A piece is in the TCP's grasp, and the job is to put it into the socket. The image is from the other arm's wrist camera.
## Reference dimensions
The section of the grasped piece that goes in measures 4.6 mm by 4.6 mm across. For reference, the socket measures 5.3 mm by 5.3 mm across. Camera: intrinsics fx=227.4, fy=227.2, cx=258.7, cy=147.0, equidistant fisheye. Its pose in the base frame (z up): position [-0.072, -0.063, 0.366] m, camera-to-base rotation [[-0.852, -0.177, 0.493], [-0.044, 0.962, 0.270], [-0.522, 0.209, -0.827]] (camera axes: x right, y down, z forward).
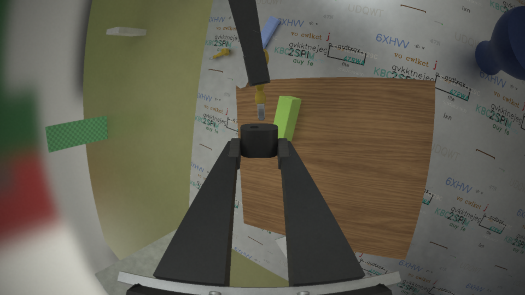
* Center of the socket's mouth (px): [254, 127]
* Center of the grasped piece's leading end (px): [261, 119]
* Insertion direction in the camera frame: [0.00, 0.94, 0.34]
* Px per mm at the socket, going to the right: 1.5
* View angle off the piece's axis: 75 degrees
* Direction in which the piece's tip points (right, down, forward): [0.06, 0.93, 0.37]
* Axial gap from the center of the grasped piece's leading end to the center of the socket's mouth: 5.8 mm
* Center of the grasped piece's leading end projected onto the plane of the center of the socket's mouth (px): [261, 128]
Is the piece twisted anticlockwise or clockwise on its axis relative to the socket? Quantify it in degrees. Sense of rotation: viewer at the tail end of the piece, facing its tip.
Can't tell exactly from this view: probably between 46 degrees clockwise and 19 degrees anticlockwise. A closer look or another angle would help.
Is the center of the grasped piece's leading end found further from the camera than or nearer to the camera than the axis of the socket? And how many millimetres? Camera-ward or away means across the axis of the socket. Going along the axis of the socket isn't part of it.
Can't tell exactly from this view: somewhere between 11.0 mm nearer and 0.0 mm. A closer look or another angle would help.
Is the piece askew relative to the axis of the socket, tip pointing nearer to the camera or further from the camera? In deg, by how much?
Can't tell exactly from this view: probably between 20 degrees nearer and 7 degrees further. A closer look or another angle would help.
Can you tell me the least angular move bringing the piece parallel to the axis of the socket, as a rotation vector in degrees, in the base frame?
[3, 0, -2]
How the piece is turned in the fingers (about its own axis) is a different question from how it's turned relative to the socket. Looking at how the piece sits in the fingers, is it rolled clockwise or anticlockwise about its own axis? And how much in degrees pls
Unclear from this view: somewhere between 55 degrees clockwise and 10 degrees anticlockwise. I'd look again from closer, or from another side.
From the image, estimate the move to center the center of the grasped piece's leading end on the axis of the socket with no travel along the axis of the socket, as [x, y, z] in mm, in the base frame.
[5.8, 0.0, -0.2]
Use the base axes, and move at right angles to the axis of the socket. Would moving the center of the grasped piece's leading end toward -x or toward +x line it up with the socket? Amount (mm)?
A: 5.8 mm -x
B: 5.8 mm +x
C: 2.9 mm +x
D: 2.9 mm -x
B
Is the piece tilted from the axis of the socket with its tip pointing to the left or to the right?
Right
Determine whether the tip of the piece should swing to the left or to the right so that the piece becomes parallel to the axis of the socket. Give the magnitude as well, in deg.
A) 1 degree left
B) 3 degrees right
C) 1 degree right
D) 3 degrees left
D
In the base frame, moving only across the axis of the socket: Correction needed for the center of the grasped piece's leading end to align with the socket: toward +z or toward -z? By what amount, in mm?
0.2 mm -z
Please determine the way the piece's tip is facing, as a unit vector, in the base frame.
[-0.03, 0.99, -0.14]
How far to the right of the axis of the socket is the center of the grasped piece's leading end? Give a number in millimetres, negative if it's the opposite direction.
+4.8
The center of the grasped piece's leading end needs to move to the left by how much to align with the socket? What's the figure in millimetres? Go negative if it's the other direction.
+4.8
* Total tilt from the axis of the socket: 4 degrees
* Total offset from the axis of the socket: 5.8 mm
